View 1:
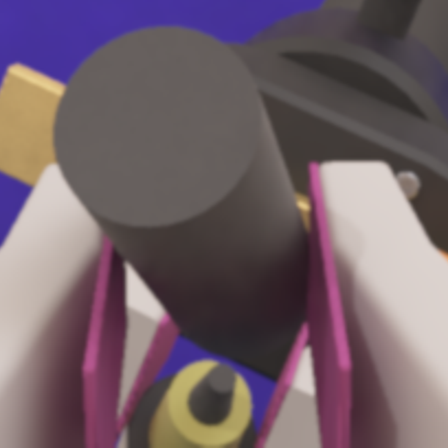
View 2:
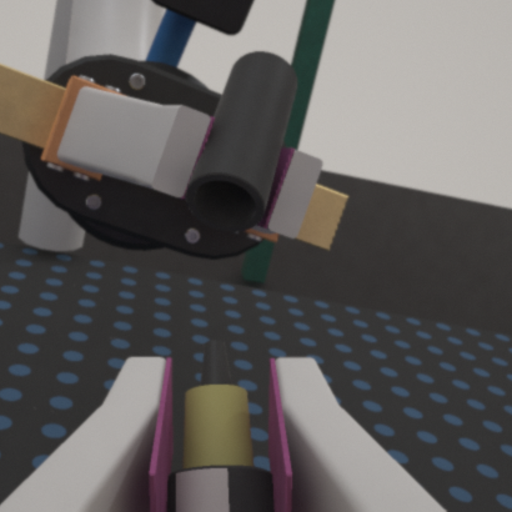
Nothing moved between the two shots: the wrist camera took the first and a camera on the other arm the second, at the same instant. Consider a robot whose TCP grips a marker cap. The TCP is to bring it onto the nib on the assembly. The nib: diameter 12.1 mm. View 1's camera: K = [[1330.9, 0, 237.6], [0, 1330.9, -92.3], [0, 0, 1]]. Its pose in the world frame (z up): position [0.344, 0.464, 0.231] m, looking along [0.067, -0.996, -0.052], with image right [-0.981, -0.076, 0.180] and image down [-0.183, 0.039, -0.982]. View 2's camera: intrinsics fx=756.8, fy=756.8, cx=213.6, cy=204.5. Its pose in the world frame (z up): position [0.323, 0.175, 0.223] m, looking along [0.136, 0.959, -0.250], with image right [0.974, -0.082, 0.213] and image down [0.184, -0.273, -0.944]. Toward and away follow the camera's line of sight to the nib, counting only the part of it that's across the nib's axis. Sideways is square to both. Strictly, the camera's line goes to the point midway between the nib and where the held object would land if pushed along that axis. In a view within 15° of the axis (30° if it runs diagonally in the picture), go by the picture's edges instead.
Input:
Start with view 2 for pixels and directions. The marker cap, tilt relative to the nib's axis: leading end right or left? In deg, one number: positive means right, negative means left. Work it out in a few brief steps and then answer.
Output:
Leading end at [224, 204]
30 mm back along its center line: [252, 116]
If it were straight, that would be at [219, 89]
The difference has a component of 32.5 px right
At about 4.37 px/mm, that's 32.5 / 4.37 = 7.4 mm
Its rear end leans asin(7.4 / 30) = 14° that way, so its leading end points left
So: -14

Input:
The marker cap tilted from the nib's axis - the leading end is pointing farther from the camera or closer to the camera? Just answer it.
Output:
closer

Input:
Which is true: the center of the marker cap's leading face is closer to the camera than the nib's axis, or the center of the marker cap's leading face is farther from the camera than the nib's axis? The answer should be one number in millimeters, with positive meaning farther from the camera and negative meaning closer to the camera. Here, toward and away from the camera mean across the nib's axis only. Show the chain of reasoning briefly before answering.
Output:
View 2: leading end at [224, 204], nib at [214, 343]
View 1: leading end at [241, 279], nib at [222, 377]
Let g be the gap along the axis, d the offset away from view 2's camera, and s the offset to the right in view 2
s ≈ 2.9 mm
In view 2 it looks 28.1 mm out along the axis: 0.94 g - 0.34 d = 28.1
In view 1 it looks 9.7 mm out along the axis: 0.38 g - 0.93 d - 0.03 s = 9.7
Solving: g = 30.6 mm, d = 2.0 mm
So: +2.0
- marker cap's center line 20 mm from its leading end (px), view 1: [209, 220]
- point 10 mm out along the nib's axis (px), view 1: [237, 348]
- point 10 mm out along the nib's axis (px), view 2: [212, 293]
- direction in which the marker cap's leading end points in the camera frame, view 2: [-0.23, 0.68, -0.69]
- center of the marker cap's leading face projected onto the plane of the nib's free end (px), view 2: [230, 346]
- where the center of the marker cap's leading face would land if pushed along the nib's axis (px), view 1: [195, 379]

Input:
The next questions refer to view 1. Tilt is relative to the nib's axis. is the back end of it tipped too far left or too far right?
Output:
left

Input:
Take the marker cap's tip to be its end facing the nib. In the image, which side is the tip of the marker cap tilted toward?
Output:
Right

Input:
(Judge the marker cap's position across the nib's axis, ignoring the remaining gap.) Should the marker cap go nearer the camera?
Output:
No

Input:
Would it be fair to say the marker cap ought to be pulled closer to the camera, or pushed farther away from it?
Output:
pushed
